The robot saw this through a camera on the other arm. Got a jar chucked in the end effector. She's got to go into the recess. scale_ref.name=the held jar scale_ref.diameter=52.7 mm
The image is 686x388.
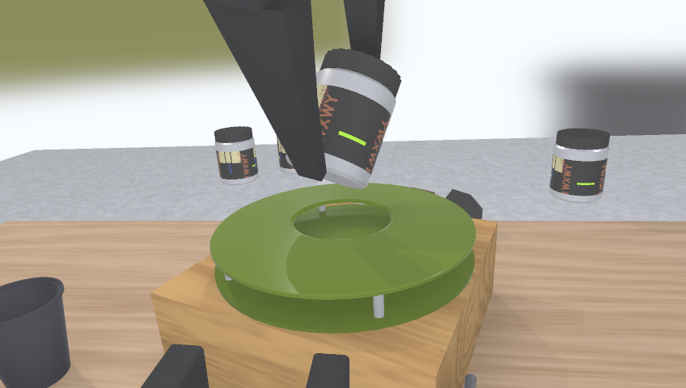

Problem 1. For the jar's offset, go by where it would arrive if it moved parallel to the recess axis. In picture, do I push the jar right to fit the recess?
Yes
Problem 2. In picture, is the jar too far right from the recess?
No
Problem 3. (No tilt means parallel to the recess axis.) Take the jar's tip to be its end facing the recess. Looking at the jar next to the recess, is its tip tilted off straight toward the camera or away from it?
Its tip is tilted off toward the camera.
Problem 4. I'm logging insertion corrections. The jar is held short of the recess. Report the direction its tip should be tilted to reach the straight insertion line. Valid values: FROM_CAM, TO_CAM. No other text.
FROM_CAM
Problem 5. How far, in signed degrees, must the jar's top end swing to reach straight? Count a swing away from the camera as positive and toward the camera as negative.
-24.7°
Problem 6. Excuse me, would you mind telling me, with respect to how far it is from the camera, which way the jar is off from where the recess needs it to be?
Too far from the camera
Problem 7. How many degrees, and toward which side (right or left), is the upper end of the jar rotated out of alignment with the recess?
23.2° to the right
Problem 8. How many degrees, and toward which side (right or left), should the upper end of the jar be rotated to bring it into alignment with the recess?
23.2° to the left
